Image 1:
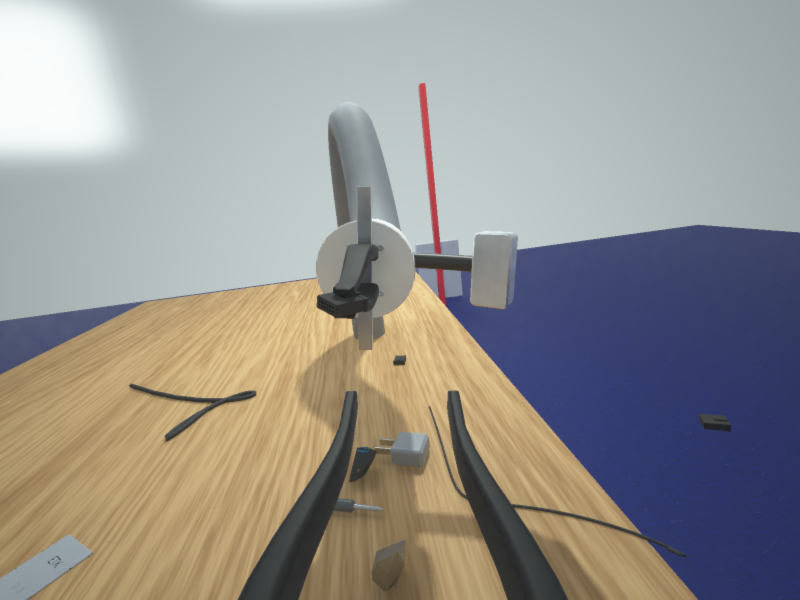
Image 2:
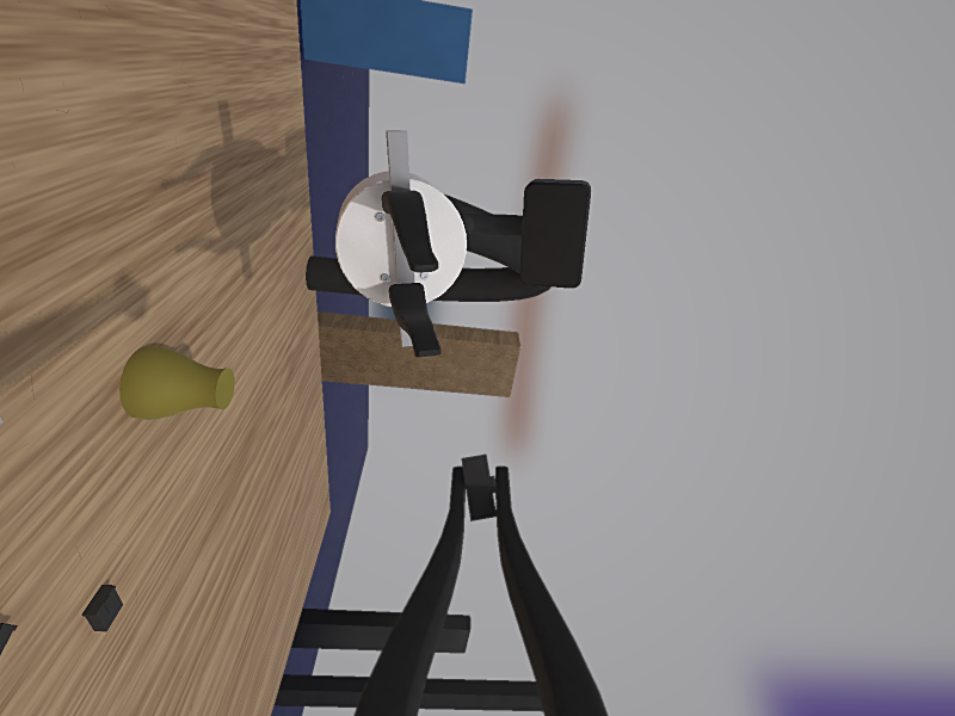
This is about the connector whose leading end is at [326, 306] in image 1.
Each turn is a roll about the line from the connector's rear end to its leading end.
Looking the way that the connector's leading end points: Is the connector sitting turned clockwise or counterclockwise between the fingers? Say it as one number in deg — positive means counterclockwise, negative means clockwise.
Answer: 9.2

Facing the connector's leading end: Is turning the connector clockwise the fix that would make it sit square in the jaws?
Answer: no

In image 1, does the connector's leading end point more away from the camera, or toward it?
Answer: toward

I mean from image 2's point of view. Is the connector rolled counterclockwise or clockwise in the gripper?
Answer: counterclockwise

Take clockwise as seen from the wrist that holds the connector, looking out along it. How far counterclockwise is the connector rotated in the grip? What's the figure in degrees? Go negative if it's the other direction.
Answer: 9.2
